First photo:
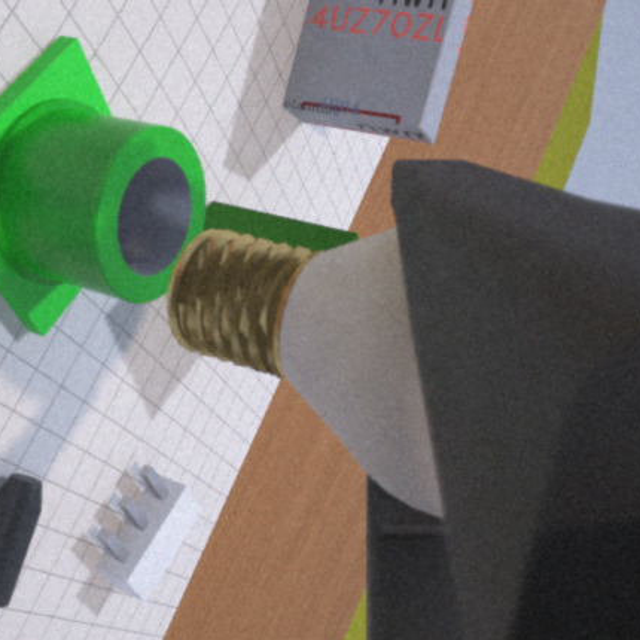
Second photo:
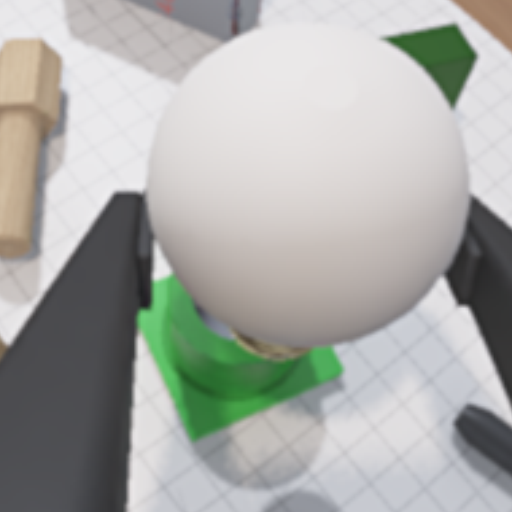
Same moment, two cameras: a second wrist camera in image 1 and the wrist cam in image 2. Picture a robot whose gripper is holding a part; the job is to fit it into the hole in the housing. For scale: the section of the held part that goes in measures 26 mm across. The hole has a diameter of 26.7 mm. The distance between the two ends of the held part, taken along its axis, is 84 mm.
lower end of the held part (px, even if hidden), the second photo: x=277, y=309
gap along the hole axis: 0.021 m
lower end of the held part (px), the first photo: x=203, y=289

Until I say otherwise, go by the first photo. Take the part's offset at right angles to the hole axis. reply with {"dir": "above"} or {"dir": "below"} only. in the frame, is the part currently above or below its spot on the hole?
{"dir": "below"}

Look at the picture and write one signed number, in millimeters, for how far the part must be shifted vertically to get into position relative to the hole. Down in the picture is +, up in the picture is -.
-12 mm

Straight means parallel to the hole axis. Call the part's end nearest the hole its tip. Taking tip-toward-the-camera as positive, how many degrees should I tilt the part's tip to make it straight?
2 degrees

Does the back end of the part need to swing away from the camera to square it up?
Yes
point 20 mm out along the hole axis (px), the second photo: x=247, y=260
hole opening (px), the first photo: x=156, y=217
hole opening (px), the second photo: x=241, y=293
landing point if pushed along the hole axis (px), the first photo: x=120, y=266
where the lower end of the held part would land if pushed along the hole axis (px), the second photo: x=267, y=340

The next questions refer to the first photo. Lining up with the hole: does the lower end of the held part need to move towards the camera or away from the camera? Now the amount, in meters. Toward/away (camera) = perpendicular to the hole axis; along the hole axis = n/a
0.008 m away
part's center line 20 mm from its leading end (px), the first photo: x=287, y=312

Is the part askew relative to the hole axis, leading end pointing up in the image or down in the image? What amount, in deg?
1 degree down
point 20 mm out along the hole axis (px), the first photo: x=232, y=236
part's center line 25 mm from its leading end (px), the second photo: x=288, y=265

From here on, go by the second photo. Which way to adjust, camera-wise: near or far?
Far.

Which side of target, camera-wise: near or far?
Near.
